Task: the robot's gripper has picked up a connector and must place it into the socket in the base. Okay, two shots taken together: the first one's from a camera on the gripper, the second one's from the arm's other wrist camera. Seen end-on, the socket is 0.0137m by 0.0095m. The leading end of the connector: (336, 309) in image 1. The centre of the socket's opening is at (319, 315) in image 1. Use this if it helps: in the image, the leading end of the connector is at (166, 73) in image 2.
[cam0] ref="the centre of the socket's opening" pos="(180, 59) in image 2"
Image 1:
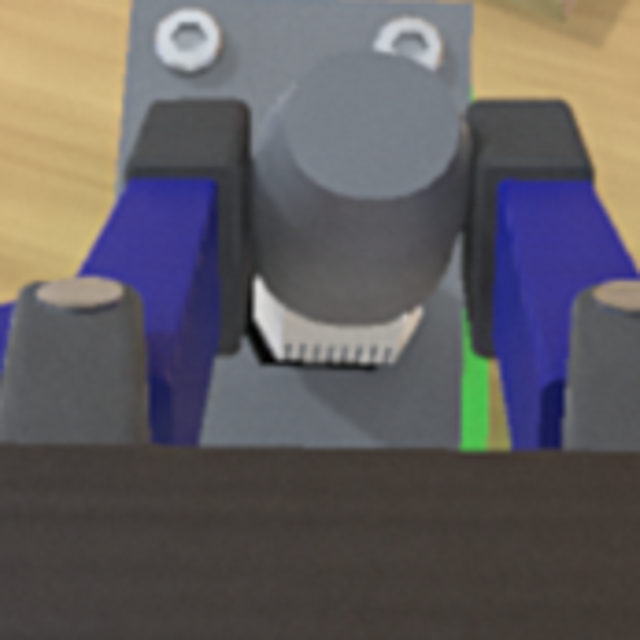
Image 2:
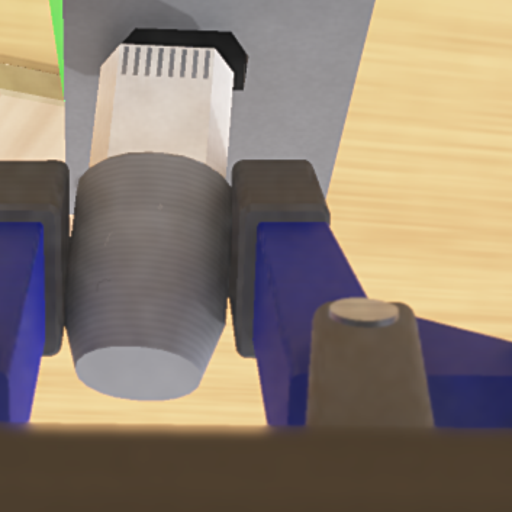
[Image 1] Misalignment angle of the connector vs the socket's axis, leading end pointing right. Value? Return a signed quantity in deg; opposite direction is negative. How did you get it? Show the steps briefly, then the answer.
Leading end at (336, 309)
30 mm back along its center line: (366, 153)
If it were straight, that would be at (347, 154)
The difference has a component of 18.2 px right
At about 14.57 px/mm, that's 18.2 / 14.57 = 1.2 mm
Its tail end leans asin(1.2 / 30) = 2° that way, so its leading end points left
Answer: -2
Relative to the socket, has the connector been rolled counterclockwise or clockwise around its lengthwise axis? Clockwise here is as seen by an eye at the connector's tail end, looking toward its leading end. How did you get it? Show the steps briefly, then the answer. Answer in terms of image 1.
Across its leading end, its midline runs from (255, 306) to (417, 312)
Matched to the socket, that would run from (255, 304) to (417, 314)
So it's rolled about 2° counterclockwise
Answer: Counterclockwise
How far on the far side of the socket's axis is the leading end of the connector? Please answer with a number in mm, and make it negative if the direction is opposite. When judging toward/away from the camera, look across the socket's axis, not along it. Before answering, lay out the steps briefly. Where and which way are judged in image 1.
Image 1: leading end at (336, 309), socket at (319, 315)
Image 2: leading end at (166, 73), socket at (180, 59)
Let g be the gap along the axis, d the offset away from image 1's camera, and s the offset to the right in image 1
s ≈ 1.3 mm
In image 1 it looks 0.5 mm out along the axis: 0.35 g + 0.93 d - 0.01 s = 0.5
In image 2 it looks 1.4 mm out along the axis: 0.78 g + 0.62 d - 0.03 s = 1.4
Solving: g = 2.0 mm, d = -0.2 mm
Answer: -0.2
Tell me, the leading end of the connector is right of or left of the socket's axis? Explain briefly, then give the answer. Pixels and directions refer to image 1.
Leading end at (336, 309), socket at (319, 315)
Gap along the axis ≈ 2.0 mm
Pushed straight in, it lands at (335, 318)
Its miss has a component of 16.1 px right
Scale that way ≈ 11.97 px/mm
Offset = 16.1 / 11.97 = 1.3 mm
Answer: Right
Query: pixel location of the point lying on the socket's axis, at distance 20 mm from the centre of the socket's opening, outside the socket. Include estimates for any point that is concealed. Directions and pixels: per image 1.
(324, 220)
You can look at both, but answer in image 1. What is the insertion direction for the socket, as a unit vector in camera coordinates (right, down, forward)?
[0.05, 0.32, 0.95]
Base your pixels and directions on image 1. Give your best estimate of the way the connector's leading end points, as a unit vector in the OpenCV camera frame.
[0.01, 0.32, 0.95]
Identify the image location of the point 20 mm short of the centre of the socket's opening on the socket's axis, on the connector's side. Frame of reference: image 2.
(174, 224)
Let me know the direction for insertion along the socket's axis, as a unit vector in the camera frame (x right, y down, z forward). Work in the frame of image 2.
[0.08, -0.89, 0.44]
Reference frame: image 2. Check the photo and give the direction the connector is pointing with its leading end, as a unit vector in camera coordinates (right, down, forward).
[0.12, -0.89, 0.44]
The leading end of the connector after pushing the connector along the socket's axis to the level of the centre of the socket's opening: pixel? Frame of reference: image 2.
(167, 58)
